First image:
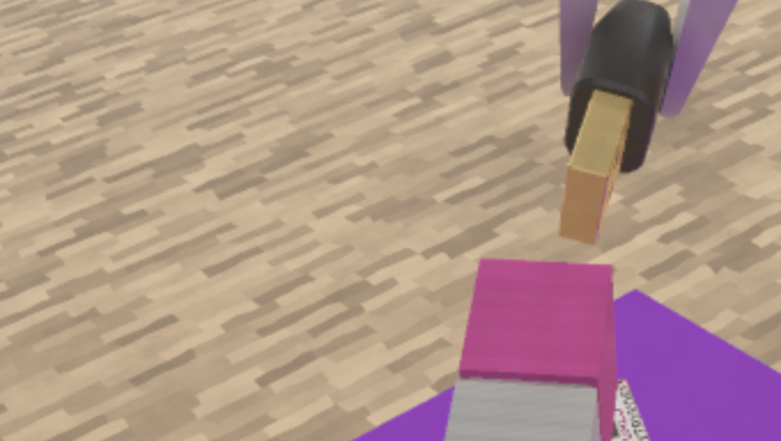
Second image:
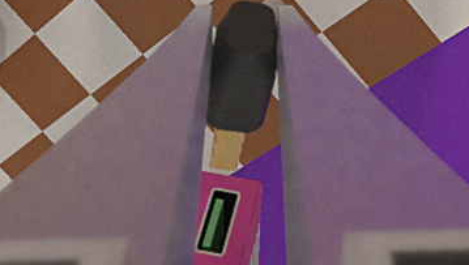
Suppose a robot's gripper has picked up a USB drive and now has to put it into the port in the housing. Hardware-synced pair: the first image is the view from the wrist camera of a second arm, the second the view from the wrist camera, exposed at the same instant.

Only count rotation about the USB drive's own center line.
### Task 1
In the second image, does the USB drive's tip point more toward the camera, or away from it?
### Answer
away
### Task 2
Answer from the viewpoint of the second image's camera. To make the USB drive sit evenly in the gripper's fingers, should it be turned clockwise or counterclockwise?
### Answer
counterclockwise
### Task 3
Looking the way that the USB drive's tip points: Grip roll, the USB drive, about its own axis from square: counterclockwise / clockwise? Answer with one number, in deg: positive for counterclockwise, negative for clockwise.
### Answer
-3
